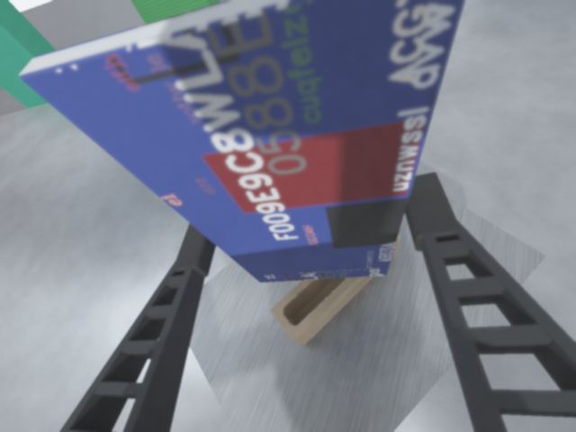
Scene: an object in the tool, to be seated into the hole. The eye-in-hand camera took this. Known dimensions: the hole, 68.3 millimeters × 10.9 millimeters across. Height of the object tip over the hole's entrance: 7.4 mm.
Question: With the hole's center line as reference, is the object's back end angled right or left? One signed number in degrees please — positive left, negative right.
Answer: 0

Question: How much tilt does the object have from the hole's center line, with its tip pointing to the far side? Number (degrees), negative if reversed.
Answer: 0

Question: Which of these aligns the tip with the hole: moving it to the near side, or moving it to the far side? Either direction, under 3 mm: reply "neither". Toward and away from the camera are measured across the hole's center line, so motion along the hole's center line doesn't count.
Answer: neither

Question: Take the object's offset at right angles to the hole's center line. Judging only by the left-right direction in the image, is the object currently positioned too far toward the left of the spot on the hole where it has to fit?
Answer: Yes

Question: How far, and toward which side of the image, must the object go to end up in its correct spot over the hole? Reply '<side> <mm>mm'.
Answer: right 7.9mm

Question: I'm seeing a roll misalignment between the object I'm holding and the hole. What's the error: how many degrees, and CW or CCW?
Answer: 40° CW

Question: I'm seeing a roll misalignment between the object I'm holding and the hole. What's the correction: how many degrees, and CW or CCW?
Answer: 40° CCW
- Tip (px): (319, 273)
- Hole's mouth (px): (336, 273)
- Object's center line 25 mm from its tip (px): (312, 255)
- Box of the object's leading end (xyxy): [259, 262, 387, 283]
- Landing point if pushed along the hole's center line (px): (321, 277)
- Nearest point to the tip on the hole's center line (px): (334, 268)
